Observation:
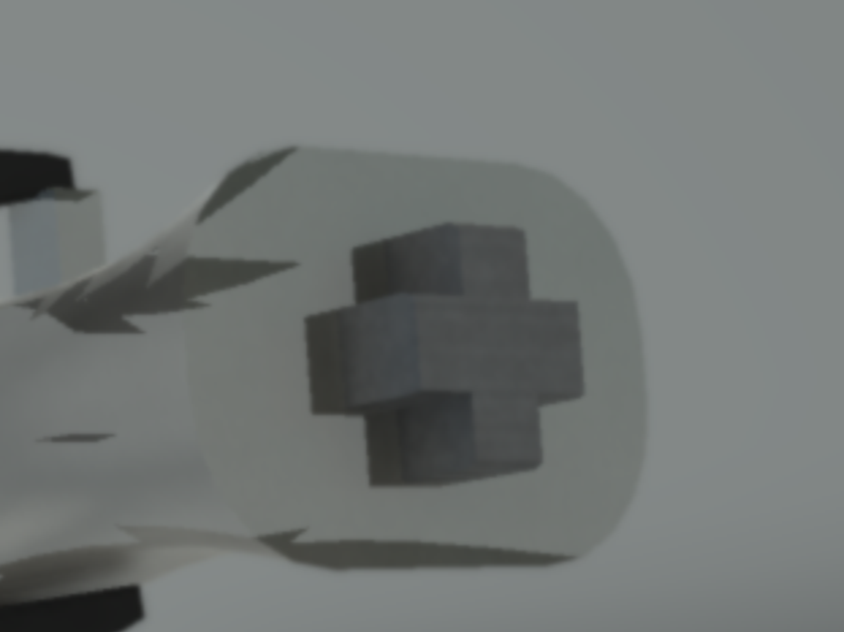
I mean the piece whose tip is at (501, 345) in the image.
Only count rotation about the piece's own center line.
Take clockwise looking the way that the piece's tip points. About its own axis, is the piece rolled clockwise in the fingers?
no
